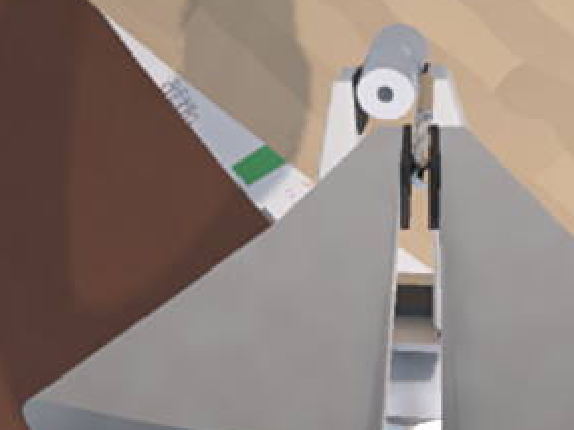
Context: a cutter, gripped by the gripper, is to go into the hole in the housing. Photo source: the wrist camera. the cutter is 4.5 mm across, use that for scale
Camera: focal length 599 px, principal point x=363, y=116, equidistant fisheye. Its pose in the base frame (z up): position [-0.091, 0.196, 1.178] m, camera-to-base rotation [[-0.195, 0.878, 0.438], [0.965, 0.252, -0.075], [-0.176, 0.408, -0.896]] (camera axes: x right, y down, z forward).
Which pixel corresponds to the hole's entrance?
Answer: x=384, y=94
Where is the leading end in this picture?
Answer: x=426, y=79
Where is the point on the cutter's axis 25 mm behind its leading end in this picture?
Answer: x=424, y=115
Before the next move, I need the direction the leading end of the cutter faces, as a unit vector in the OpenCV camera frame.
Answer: [0.12, -0.43, 0.89]
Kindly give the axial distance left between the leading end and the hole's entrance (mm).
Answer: 10.6
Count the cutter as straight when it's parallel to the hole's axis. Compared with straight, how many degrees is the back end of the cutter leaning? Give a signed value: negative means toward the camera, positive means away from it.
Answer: -3°
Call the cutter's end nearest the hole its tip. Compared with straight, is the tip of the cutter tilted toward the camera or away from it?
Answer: The tip is tilted 3° away from the camera.
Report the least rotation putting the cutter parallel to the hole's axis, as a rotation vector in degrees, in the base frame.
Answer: [3, 3, 0]
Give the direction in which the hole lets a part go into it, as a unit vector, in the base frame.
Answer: [-0.05, 0.00, -1.00]
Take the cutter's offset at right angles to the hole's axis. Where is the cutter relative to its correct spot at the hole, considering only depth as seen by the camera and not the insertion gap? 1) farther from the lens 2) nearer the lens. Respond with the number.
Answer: 2
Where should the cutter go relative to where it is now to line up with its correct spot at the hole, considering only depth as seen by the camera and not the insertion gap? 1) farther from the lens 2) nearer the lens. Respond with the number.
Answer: 1
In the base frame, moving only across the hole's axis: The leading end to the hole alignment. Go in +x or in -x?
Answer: +x
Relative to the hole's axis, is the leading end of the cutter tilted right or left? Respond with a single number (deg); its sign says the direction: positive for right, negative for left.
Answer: -3
